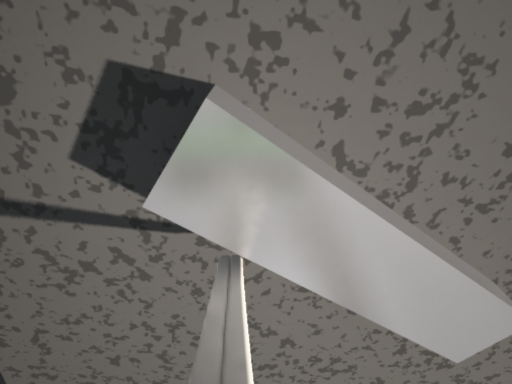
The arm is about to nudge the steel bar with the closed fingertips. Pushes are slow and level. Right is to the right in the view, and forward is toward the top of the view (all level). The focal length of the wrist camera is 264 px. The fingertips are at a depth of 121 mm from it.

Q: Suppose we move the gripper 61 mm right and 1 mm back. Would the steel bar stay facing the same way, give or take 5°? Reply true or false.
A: false

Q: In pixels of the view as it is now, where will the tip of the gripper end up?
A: [362, 256]
